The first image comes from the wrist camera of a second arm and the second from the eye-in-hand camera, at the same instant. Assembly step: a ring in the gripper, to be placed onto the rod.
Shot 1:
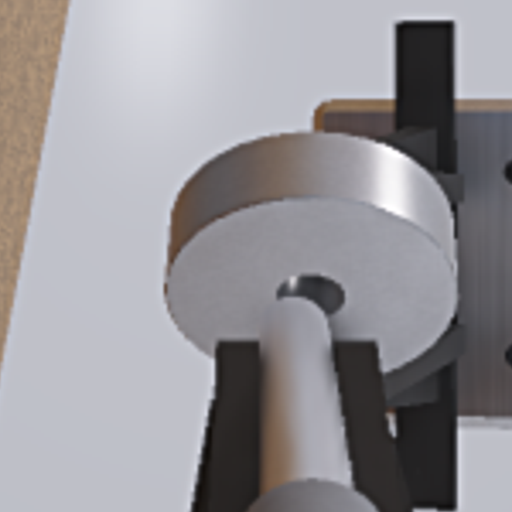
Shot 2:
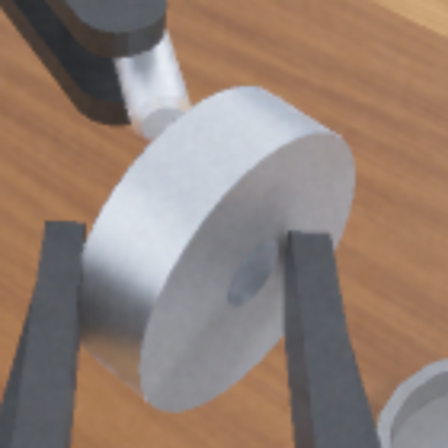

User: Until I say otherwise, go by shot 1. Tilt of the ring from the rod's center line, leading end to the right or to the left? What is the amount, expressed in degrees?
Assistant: left, 5 degrees

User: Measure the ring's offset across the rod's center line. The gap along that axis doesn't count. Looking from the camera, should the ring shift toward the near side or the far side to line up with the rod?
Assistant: Near side

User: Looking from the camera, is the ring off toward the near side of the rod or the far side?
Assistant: Far side

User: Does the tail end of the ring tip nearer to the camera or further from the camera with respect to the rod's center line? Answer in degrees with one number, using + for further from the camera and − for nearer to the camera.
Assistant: -34
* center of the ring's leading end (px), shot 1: (310, 297)
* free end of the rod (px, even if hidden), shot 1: (292, 327)
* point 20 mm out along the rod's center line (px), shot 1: (288, 278)
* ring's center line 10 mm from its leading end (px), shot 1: (311, 234)
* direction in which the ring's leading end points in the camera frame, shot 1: [-0.04, 0.68, -0.73]
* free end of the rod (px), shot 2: (164, 124)
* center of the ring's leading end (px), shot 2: (182, 223)
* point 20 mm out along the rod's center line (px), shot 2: (200, 248)
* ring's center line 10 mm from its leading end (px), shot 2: (249, 271)
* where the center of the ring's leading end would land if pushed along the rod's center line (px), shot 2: (150, 110)
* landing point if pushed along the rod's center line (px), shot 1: (316, 344)

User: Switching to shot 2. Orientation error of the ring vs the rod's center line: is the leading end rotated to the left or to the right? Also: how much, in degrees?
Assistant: left, 34 degrees

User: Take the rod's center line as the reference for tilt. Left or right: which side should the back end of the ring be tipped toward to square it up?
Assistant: Left
